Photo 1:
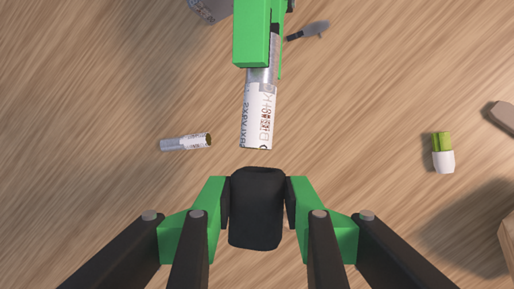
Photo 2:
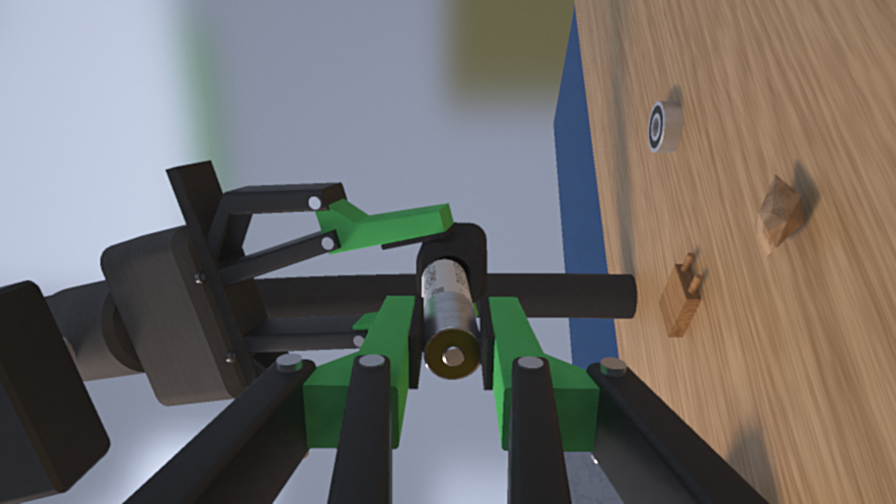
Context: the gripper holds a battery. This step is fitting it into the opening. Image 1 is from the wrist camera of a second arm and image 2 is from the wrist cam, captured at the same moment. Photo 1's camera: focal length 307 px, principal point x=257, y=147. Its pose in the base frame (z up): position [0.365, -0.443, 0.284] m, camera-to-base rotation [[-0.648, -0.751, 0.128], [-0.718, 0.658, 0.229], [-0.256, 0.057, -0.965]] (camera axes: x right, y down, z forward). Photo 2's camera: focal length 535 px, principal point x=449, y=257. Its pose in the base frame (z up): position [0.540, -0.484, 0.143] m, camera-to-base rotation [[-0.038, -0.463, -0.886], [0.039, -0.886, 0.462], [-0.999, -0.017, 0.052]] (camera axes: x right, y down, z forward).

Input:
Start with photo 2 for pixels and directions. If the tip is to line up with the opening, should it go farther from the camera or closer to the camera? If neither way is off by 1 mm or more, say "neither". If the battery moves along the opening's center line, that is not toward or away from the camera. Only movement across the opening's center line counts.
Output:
farther

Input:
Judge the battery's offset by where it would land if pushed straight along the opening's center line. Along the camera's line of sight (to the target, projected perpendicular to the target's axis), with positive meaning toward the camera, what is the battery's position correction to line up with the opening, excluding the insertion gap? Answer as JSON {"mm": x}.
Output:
{"mm": -1.7}

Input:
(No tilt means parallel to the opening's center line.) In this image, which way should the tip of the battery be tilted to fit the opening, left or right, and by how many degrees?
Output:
Right, 7 degrees

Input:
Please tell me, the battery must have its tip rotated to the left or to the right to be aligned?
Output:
To the right.
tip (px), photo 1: x=255, y=148
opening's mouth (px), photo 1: x=259, y=170
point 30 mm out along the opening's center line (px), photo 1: x=262, y=102
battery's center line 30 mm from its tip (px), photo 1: x=261, y=81
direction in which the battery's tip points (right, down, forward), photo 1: [-0.09, 1.00, -0.03]
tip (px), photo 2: x=444, y=280
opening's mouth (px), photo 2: x=449, y=276
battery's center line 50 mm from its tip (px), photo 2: x=453, y=354
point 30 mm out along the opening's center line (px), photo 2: x=443, y=311
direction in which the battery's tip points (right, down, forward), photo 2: [-0.06, -0.31, 0.95]
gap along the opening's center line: 9.4 mm
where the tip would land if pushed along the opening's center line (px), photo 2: x=445, y=270
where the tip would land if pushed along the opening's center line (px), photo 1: x=254, y=170
